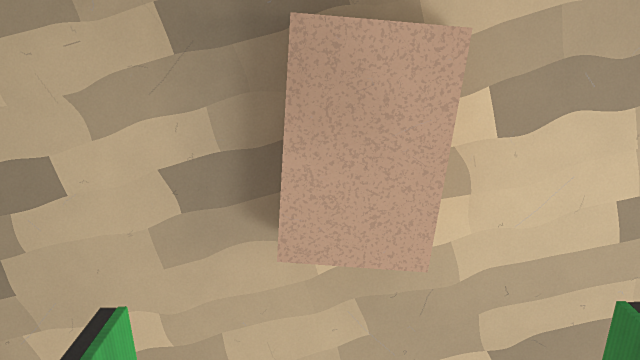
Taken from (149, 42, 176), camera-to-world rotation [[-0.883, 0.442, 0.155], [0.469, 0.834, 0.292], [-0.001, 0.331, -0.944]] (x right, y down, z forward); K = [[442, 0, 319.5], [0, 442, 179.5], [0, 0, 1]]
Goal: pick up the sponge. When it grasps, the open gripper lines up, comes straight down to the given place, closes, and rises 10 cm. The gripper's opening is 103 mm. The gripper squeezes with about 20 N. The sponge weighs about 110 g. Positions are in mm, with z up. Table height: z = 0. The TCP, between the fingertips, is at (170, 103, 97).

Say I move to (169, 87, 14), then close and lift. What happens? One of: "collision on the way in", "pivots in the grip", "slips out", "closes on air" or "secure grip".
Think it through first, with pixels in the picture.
Open fingertips: (195, 161) and (464, 157)
Their height above the table: 14 mm
Way in: clear.
The fingers overlap it by 11 mm from their tips.
Width at the pads: 59 mm
Once gripped, the pads press on it head-on.
Weight: about 110 g
Center of mass: (362, 146), 5 mm horizontally from the middle of where it's gripped
The pads can hold that.
Answer: secure grip

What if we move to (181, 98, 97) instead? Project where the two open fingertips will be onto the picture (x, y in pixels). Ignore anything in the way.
(75, 338) and (547, 333)

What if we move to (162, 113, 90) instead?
(194, 335) and (630, 330)
